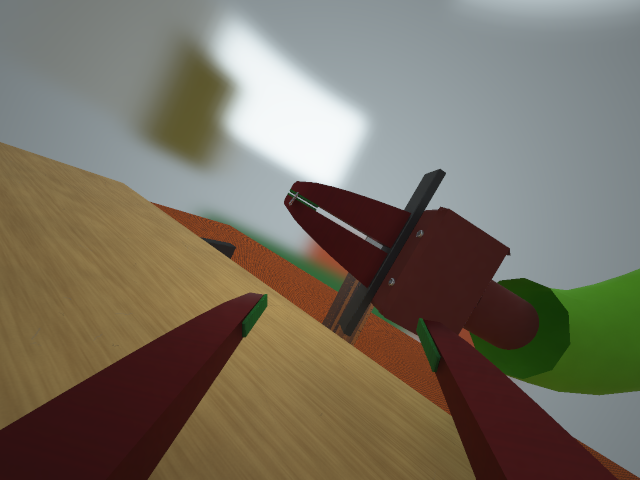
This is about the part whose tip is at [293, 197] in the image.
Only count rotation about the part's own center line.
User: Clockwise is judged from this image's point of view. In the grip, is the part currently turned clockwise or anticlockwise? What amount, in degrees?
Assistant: clockwise, 7°
